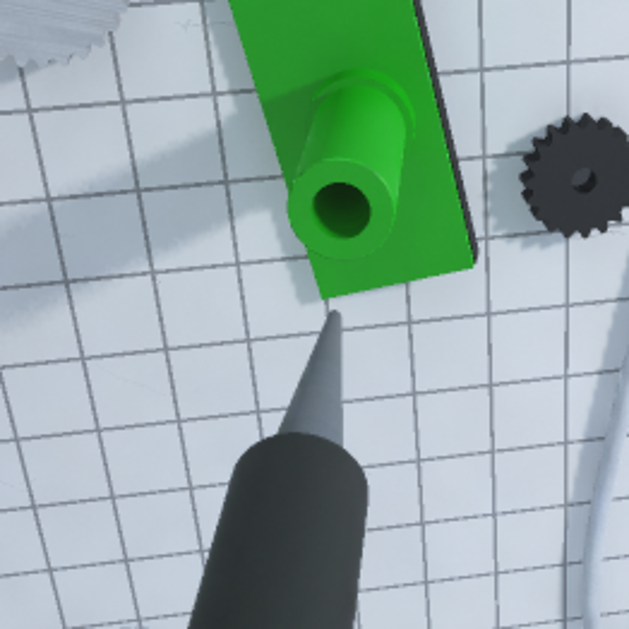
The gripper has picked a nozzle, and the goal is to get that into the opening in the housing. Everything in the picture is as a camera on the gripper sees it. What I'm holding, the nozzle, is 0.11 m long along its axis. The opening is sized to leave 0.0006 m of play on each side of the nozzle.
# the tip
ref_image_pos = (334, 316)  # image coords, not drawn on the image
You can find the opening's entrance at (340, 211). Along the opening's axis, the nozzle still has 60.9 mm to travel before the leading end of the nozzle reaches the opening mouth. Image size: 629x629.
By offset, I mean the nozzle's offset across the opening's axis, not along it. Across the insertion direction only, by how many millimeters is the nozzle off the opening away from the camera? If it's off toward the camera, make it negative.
-6.3 mm
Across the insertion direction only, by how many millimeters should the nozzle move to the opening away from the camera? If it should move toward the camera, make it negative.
+6.3 mm
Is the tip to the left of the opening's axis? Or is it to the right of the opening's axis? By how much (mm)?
3.0 mm right
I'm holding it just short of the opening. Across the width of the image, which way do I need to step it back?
To the left.
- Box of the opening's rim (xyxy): [311, 182, 370, 238]
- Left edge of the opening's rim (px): (311, 204)
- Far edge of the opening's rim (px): (335, 238)
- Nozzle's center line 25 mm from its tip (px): (320, 390)
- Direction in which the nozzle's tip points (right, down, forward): [0.03, -0.54, 0.84]
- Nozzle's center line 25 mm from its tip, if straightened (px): (320, 390)
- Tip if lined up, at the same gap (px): (310, 344)
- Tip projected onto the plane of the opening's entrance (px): (360, 186)
